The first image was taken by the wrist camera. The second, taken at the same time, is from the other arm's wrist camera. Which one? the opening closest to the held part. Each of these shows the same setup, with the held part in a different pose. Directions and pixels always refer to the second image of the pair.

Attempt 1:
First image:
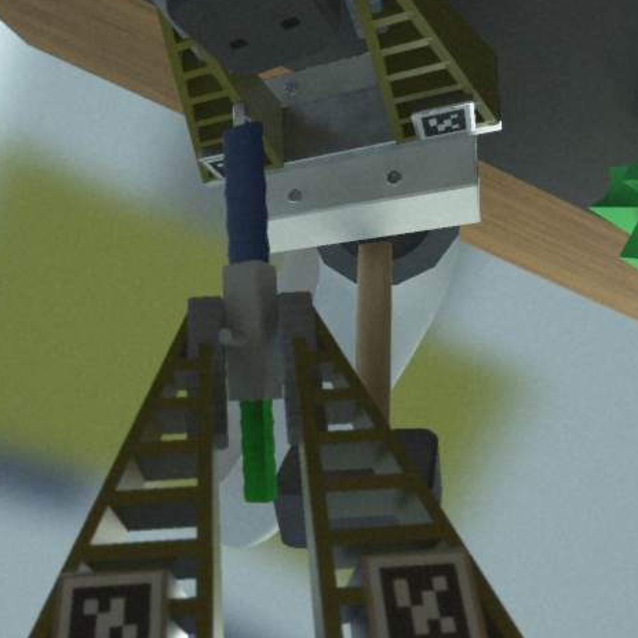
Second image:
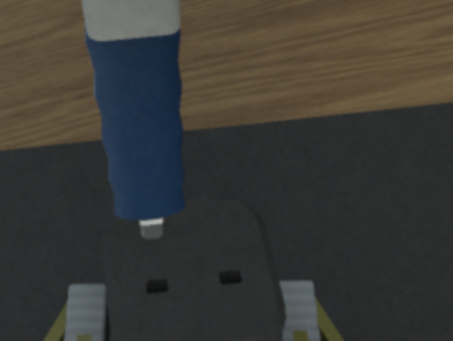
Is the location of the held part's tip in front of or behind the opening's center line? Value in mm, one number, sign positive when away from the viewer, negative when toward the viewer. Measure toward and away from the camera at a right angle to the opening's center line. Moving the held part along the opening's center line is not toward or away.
+0.2
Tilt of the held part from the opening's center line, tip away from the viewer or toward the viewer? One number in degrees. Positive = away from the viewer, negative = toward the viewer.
+0.2
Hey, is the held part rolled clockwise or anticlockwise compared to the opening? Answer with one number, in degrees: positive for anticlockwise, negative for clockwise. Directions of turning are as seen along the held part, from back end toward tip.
0.0
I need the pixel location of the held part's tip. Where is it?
x=152, y=234
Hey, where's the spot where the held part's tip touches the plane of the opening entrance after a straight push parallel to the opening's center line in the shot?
x=157, y=284

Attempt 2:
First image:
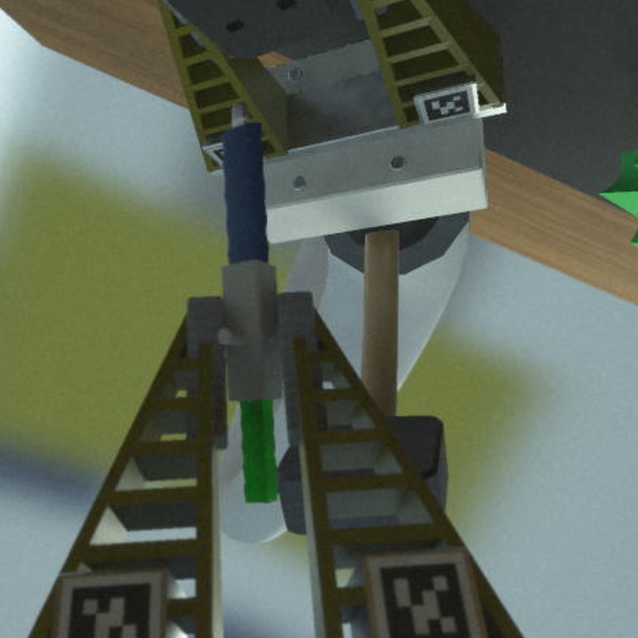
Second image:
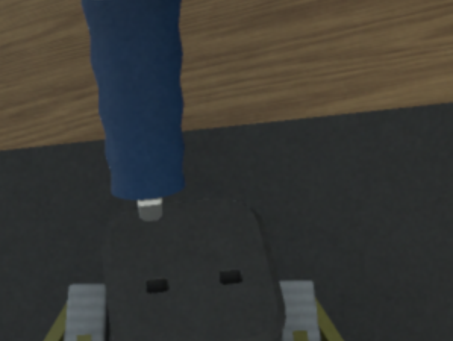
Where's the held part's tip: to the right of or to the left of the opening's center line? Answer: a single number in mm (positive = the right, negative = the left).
0.0
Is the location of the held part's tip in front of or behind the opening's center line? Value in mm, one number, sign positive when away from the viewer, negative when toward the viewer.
0.0
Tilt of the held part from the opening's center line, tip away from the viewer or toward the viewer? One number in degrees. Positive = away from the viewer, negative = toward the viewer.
-0.2
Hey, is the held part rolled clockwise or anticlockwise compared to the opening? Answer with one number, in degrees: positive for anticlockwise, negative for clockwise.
0.0
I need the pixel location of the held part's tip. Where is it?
x=151, y=216
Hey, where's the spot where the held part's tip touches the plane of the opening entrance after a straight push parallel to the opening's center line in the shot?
x=157, y=285

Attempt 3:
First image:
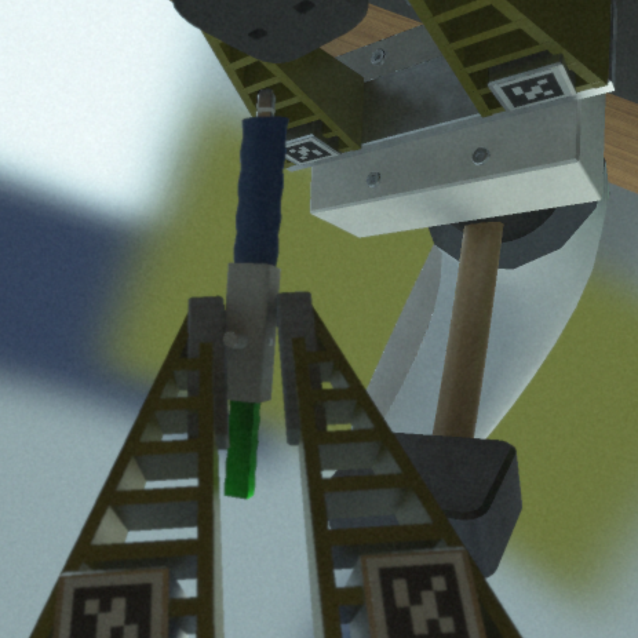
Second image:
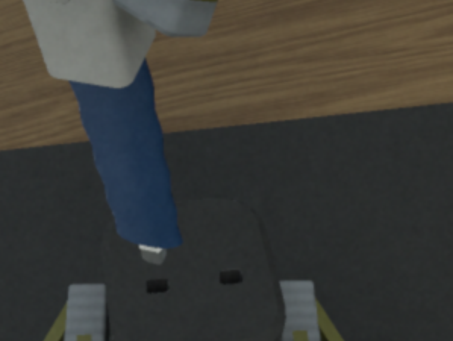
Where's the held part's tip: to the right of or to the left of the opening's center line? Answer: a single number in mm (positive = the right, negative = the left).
+0.1
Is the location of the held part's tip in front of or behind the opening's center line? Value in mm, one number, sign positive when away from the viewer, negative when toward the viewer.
-2.7
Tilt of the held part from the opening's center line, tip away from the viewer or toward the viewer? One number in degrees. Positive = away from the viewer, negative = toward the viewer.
+0.3
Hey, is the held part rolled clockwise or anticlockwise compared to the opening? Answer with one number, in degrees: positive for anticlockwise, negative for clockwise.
-26.9
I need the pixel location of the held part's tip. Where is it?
x=155, y=259
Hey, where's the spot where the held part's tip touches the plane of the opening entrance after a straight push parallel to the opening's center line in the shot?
x=159, y=298

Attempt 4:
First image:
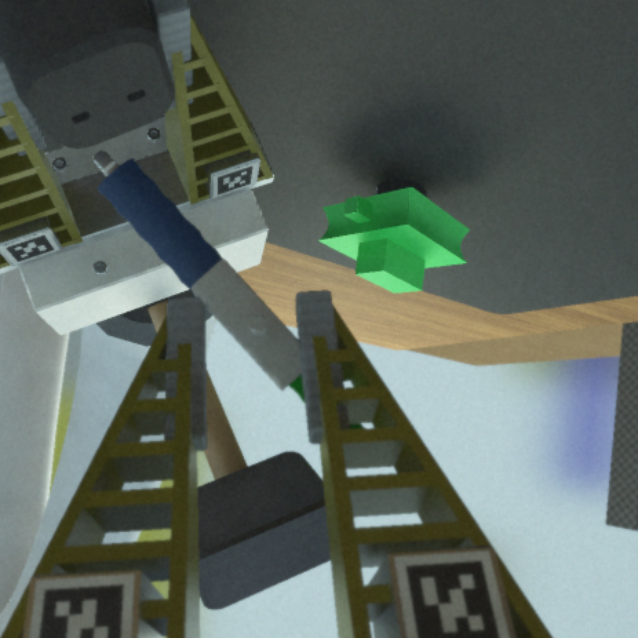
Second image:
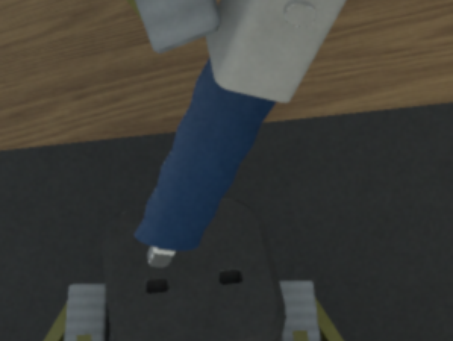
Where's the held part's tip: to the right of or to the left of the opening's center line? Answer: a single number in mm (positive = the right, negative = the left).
+0.2
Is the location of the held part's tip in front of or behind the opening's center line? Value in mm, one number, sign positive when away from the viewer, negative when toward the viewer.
-1.5
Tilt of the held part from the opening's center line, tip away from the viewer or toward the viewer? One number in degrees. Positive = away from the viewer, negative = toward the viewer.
-1.0
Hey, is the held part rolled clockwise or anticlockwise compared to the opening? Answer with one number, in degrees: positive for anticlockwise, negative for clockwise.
-1.1
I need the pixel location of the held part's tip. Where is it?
x=156, y=263
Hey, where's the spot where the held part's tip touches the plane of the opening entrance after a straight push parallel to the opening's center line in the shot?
x=158, y=292

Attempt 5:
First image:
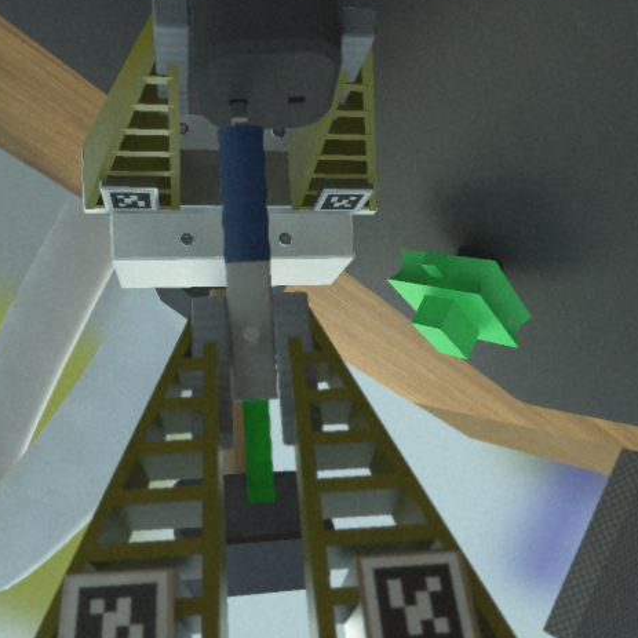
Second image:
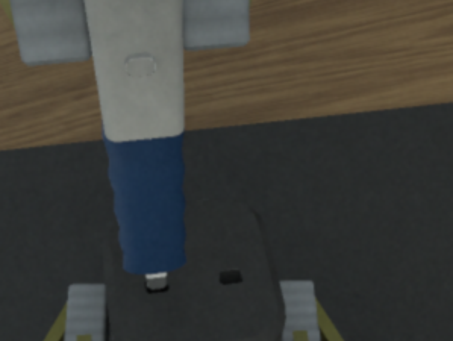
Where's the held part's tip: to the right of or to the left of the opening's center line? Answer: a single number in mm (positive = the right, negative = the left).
0.0
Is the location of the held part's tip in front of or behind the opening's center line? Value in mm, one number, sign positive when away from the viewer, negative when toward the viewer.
0.0
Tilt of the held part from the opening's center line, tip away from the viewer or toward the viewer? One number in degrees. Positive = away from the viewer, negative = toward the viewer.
0.0
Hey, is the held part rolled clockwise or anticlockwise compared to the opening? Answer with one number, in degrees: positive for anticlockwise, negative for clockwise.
0.0
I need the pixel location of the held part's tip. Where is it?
x=157, y=284
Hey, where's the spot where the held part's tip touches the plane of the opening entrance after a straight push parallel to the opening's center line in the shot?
x=157, y=285
